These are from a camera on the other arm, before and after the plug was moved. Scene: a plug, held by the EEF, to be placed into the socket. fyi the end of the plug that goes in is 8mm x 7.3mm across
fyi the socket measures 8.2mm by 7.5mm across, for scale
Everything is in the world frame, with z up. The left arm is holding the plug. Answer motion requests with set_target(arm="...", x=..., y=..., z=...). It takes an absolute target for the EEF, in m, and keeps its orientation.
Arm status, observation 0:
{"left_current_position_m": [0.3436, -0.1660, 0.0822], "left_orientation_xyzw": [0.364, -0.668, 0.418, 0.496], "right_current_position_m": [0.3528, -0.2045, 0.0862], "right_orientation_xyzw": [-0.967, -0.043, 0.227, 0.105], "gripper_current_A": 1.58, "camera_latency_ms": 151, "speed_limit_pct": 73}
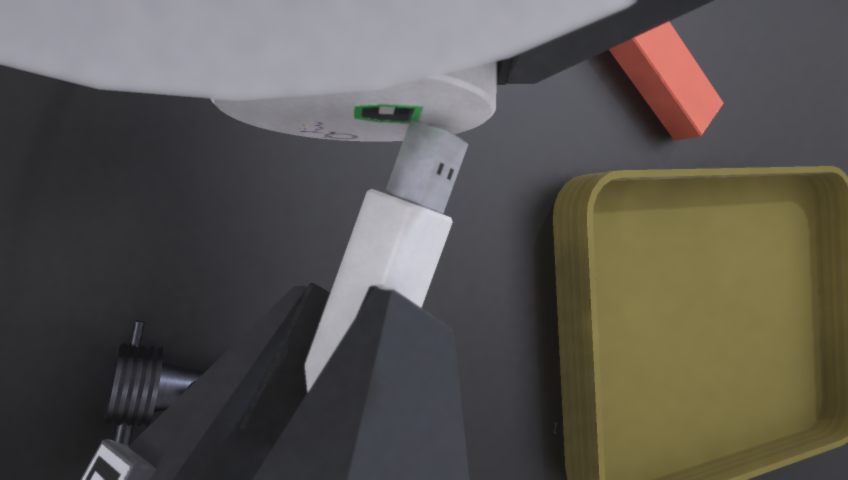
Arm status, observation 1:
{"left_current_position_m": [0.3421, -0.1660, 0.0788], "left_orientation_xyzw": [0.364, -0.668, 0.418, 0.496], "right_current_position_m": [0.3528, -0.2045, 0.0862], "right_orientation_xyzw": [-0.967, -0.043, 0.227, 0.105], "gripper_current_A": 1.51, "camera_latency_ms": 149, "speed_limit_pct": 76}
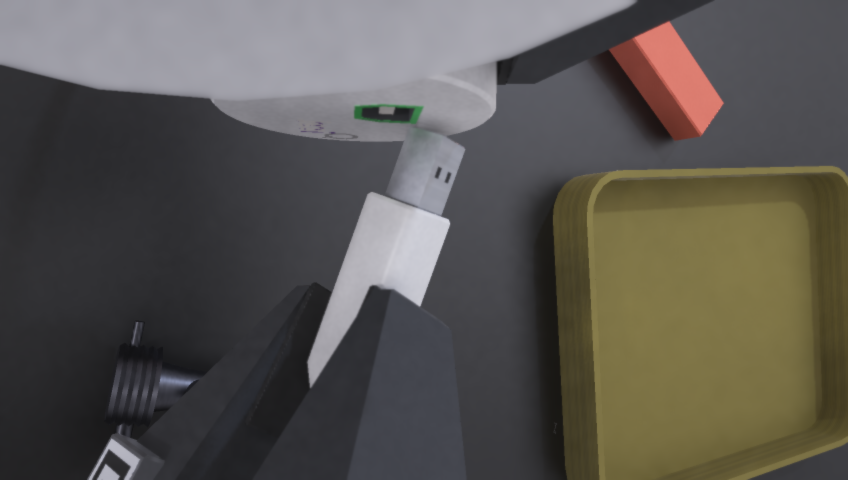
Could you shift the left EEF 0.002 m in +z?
set_target(arm="left", x=0.3421, y=-0.1660, z=0.0808)
